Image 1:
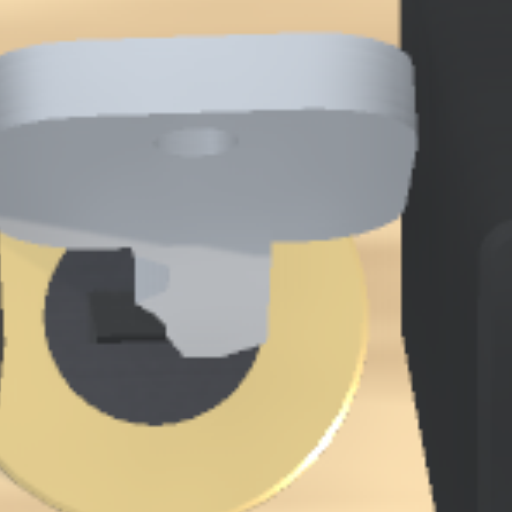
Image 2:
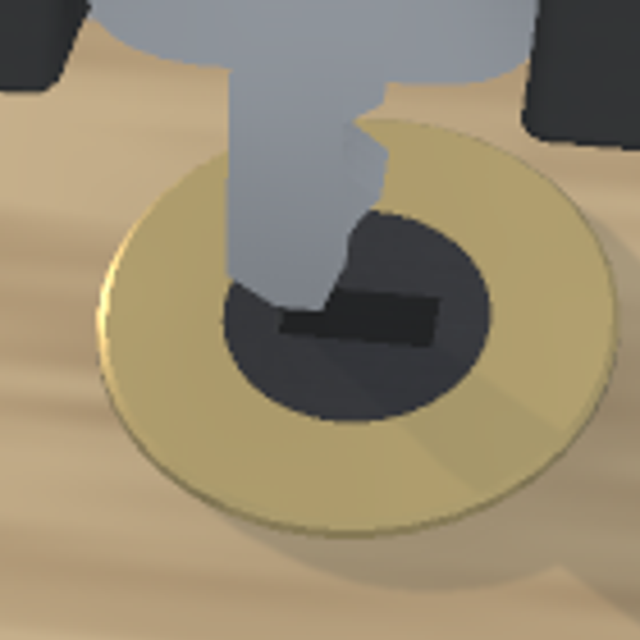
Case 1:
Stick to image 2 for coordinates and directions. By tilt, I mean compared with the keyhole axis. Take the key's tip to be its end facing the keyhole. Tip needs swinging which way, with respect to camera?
Toward the camera.
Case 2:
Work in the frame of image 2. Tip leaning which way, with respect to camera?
Away from the camera.
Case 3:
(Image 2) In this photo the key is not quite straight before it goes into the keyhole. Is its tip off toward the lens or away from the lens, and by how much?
Away from the lens, 9°
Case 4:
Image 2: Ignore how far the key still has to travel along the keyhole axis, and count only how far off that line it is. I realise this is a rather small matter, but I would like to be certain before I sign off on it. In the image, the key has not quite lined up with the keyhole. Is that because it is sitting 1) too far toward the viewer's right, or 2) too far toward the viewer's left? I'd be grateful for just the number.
2
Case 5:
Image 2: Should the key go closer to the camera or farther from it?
Closer
